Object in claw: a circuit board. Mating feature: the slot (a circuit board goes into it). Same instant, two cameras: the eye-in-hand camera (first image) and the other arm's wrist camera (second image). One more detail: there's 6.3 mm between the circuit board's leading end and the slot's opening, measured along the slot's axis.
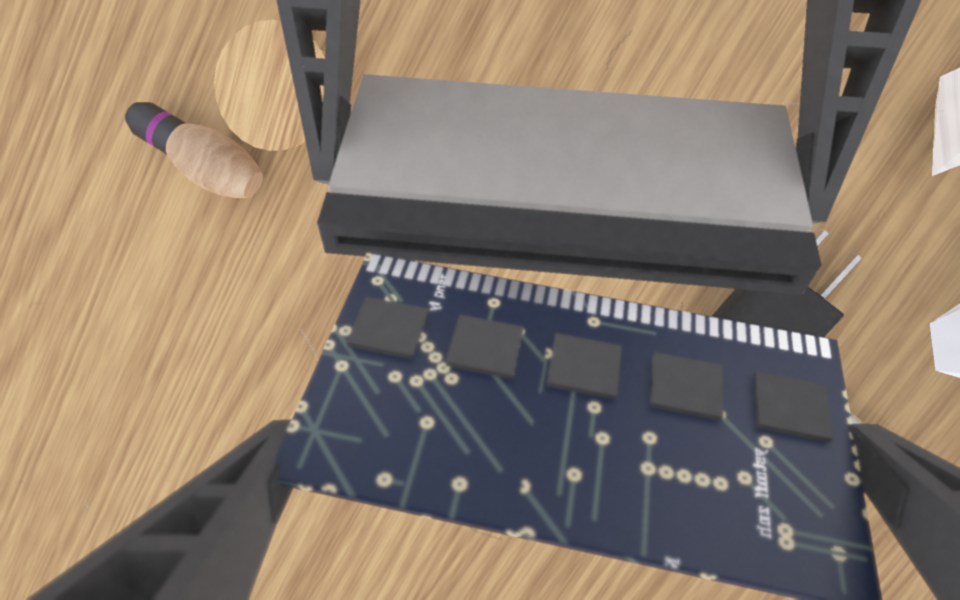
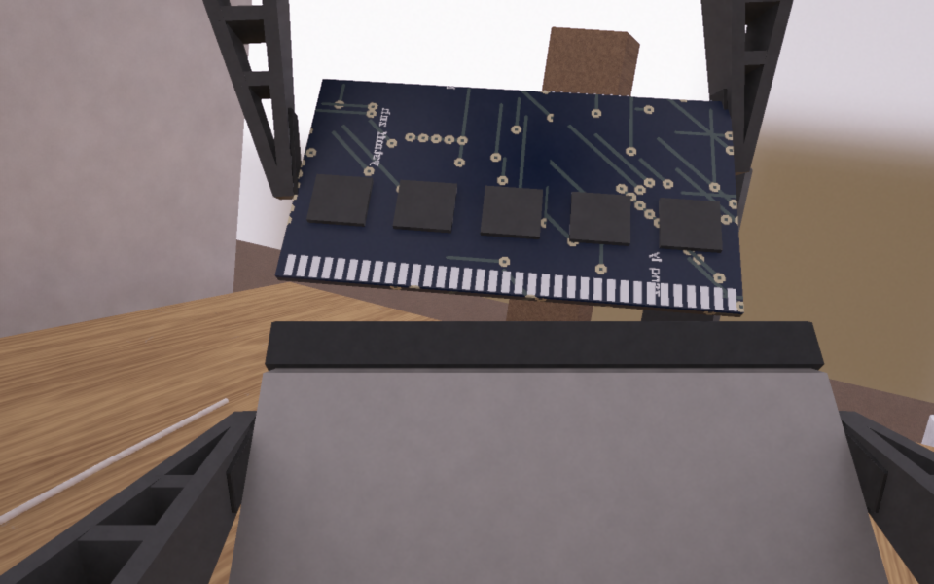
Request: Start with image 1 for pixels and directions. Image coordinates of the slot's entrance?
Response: x=562, y=260
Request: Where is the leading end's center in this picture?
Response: x=594, y=297
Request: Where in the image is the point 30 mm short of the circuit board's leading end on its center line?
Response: x=571, y=470
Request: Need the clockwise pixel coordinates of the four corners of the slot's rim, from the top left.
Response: x=342, y=237, x=790, y=276, x=785, y=284, x=344, y=245
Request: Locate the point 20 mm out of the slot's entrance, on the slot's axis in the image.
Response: x=557, y=370
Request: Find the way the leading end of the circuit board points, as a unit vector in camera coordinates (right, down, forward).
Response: [0.20, -0.72, 0.66]
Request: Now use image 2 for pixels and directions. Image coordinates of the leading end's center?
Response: x=503, y=296
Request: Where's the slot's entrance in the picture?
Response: x=539, y=332
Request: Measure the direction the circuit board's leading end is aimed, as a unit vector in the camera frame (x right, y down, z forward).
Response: [-0.10, 0.91, -0.41]
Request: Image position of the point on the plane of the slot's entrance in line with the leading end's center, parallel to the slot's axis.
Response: x=504, y=333
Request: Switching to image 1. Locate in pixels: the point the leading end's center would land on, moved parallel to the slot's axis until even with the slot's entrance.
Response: x=594, y=265
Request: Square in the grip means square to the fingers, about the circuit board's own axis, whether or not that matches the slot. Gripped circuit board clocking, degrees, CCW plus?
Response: -3.9°
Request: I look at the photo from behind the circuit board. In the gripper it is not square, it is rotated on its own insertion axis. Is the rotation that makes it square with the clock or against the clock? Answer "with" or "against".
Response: against
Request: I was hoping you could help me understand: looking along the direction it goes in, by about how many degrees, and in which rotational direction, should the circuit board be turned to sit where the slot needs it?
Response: 1.5° counterclockwise
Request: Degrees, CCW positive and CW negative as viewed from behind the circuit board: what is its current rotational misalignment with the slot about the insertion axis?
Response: -1.5°
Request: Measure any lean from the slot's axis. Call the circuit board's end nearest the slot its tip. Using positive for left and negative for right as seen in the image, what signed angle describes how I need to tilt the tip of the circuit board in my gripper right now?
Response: 5.1°
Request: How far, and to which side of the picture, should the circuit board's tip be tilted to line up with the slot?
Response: 5.1° to the left
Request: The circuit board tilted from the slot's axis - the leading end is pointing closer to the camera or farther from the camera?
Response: farther
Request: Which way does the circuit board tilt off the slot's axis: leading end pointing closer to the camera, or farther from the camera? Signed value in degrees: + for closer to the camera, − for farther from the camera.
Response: -7.5
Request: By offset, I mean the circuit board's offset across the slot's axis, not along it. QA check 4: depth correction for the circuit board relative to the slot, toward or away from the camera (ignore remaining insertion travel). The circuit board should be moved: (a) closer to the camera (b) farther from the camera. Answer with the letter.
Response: a
